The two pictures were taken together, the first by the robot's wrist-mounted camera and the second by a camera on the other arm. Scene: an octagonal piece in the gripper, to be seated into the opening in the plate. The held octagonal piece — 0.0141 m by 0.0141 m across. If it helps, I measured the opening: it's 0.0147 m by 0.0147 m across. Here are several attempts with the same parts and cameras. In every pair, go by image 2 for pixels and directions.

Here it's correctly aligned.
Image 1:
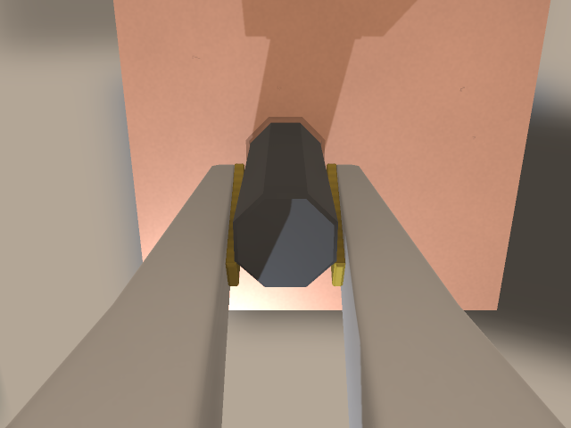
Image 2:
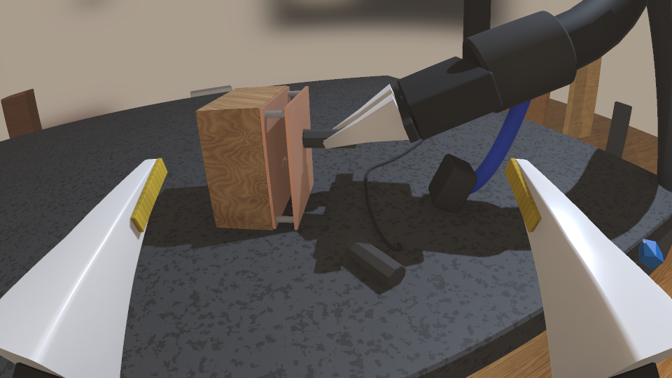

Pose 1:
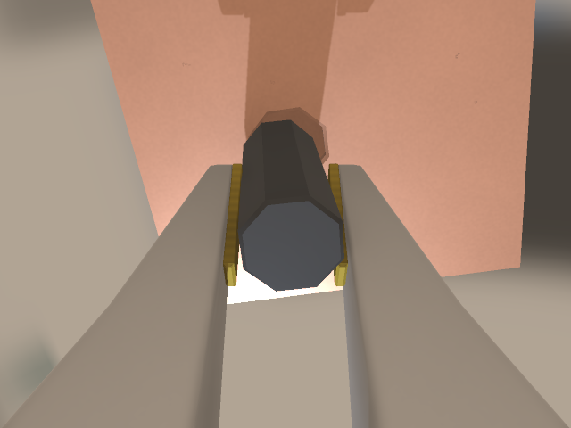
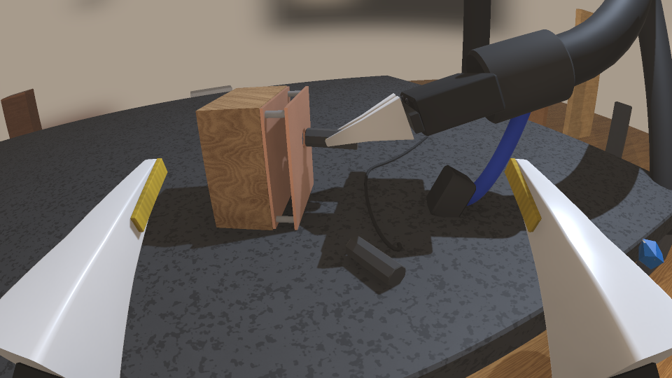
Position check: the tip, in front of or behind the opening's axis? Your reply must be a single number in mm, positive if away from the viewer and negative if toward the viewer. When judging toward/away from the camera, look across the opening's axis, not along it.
+2
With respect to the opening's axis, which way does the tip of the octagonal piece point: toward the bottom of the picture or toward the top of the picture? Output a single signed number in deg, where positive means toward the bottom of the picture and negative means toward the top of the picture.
-3
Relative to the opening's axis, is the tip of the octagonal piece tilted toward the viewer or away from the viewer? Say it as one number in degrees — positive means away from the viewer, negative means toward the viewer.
+2
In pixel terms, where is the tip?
(306, 137)
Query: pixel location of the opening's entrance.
(304, 138)
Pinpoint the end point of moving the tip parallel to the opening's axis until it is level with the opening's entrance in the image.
(304, 137)
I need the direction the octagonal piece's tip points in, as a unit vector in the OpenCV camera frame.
[-0.99, -0.08, 0.12]

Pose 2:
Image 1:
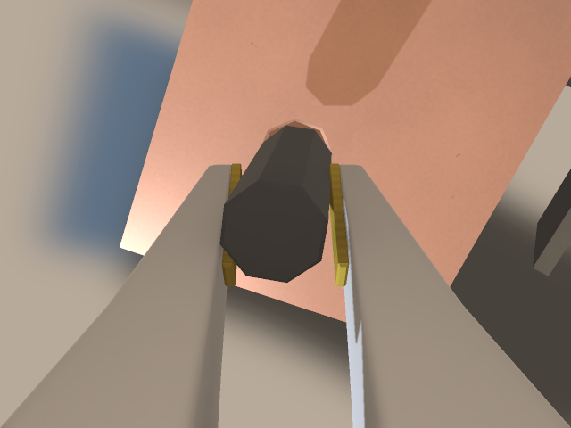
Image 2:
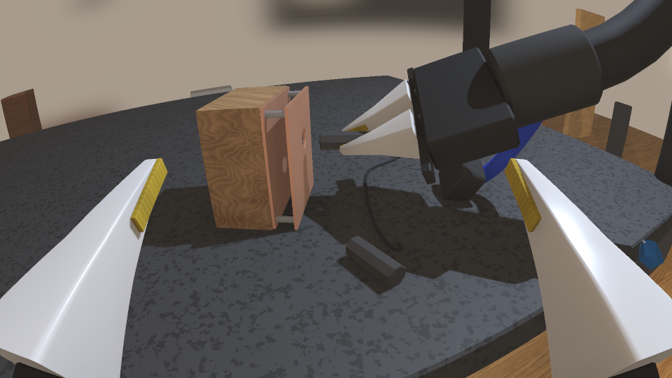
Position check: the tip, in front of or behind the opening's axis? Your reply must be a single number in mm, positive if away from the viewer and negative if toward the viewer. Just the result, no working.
+2
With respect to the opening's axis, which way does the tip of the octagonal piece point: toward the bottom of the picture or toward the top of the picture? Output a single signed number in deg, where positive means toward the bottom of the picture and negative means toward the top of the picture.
+1
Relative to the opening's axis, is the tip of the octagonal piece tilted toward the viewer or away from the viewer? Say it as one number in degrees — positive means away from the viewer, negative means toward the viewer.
-6
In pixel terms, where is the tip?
(319, 141)
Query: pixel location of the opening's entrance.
(304, 138)
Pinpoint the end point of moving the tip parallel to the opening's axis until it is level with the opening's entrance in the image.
(304, 141)
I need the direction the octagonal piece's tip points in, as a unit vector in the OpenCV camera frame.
[-1.00, 0.01, -0.01]

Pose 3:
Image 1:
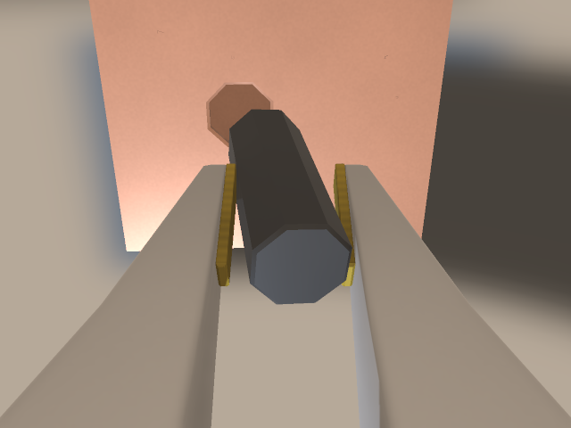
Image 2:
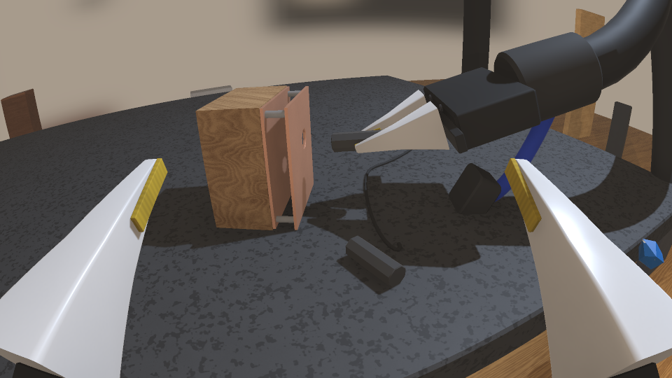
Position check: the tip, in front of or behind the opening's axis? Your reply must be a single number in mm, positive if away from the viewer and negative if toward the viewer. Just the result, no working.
-4
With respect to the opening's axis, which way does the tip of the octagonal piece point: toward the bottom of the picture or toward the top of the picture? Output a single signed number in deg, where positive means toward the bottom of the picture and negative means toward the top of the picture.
+4
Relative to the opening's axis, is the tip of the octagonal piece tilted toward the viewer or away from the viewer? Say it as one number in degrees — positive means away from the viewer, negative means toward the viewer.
+7
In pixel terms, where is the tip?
(333, 142)
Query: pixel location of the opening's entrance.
(304, 138)
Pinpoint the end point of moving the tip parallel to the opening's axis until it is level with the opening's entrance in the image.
(303, 142)
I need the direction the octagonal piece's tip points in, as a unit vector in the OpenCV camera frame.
[-0.97, 0.03, 0.23]

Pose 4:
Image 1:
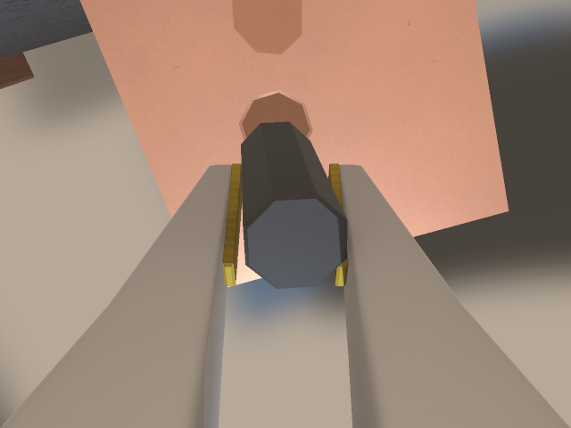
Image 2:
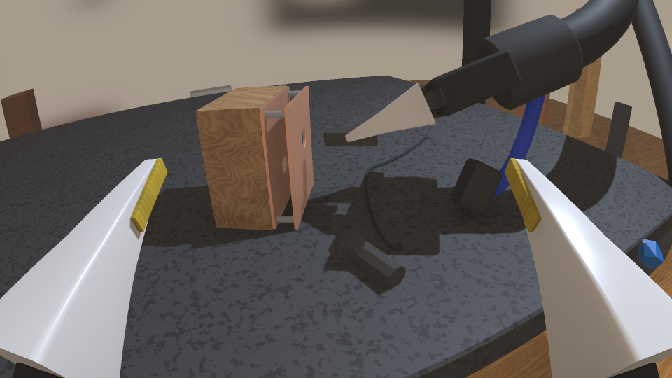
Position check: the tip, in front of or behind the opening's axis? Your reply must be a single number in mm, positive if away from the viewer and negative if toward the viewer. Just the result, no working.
0
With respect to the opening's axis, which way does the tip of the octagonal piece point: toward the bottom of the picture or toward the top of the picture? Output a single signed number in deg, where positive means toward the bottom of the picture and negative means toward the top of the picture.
0
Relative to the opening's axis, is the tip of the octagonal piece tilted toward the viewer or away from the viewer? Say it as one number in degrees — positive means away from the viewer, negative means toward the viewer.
+5
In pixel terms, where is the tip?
(325, 136)
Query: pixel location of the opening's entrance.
(304, 138)
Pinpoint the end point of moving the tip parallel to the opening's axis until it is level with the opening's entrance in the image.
(304, 136)
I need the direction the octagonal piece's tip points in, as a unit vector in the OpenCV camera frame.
[-0.98, -0.03, 0.18]
